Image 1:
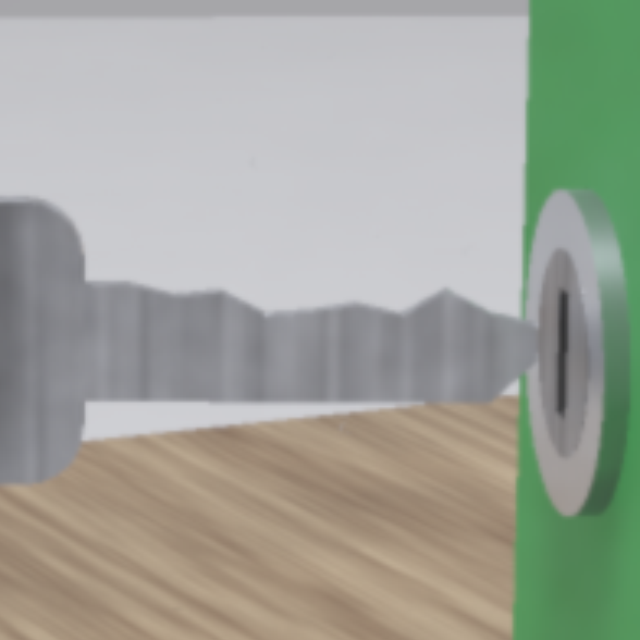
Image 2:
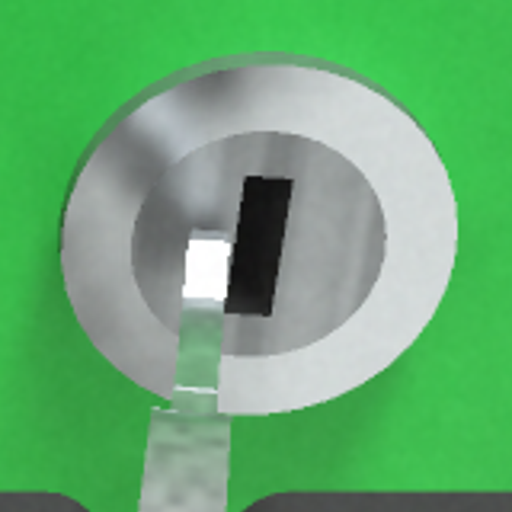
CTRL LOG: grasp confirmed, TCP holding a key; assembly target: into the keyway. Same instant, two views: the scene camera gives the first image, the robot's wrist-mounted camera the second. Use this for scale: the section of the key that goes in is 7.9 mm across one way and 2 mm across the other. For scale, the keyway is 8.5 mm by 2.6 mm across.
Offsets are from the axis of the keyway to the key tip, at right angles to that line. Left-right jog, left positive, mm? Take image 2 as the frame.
-3 mm
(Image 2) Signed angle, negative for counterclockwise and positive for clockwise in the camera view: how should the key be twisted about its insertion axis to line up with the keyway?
4°
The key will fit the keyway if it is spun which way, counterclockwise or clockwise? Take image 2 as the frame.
clockwise
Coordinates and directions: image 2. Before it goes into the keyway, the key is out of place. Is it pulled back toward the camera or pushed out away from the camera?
Pulled back
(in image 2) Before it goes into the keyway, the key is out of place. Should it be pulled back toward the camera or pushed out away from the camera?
Pushed out
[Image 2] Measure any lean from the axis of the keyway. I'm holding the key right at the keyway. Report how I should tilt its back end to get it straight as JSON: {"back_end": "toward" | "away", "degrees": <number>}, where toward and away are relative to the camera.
{"back_end": "away", "degrees": 3}
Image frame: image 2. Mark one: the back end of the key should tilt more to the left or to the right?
right
